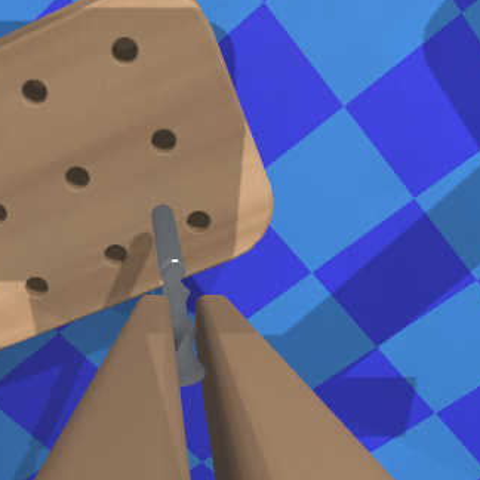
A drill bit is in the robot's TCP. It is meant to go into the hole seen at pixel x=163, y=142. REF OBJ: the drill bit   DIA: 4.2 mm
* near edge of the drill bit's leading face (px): (161, 205)
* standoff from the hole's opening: 4.7 mm
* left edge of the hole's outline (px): (151, 143)

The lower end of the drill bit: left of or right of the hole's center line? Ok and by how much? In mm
left, 2.0 mm

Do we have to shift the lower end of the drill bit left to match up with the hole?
no
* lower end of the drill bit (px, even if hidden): (162, 214)
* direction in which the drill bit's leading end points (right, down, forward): [-0.02, -0.48, 0.88]

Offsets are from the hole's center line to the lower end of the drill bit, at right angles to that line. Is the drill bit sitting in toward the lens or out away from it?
out

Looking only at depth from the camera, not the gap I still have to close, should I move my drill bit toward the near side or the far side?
Toward the near side.
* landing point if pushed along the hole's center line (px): (161, 204)

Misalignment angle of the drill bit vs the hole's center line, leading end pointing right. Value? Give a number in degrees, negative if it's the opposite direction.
-1
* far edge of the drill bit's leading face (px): (163, 222)
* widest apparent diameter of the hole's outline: 24 px
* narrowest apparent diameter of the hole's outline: 23 px
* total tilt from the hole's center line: 1 degree
